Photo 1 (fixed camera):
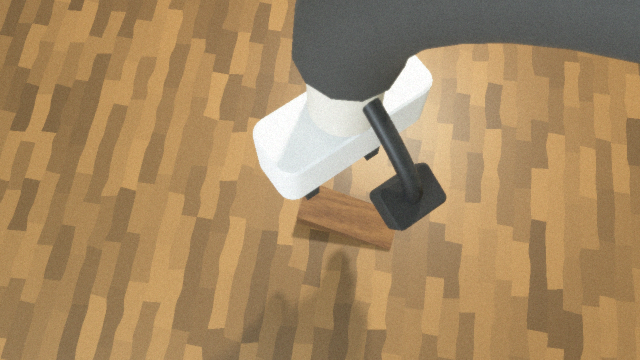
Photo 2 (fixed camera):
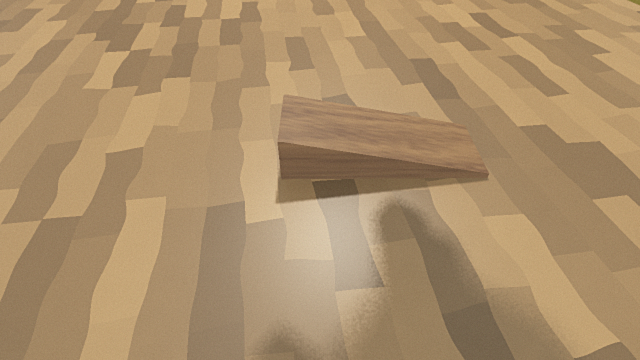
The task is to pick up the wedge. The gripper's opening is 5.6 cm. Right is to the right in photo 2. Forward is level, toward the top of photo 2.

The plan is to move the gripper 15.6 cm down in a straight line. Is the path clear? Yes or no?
No
